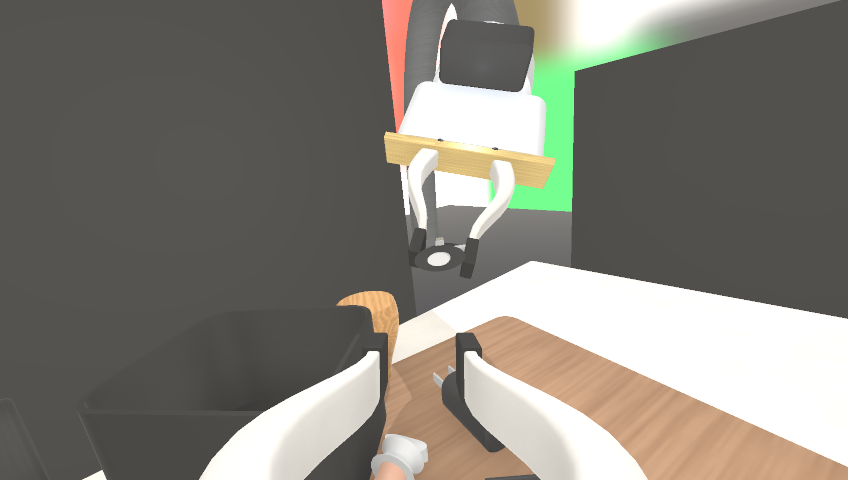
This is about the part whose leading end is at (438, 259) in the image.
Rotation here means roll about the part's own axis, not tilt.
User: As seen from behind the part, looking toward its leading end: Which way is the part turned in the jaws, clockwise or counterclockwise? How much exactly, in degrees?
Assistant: 19° clockwise
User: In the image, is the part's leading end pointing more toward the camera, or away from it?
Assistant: toward
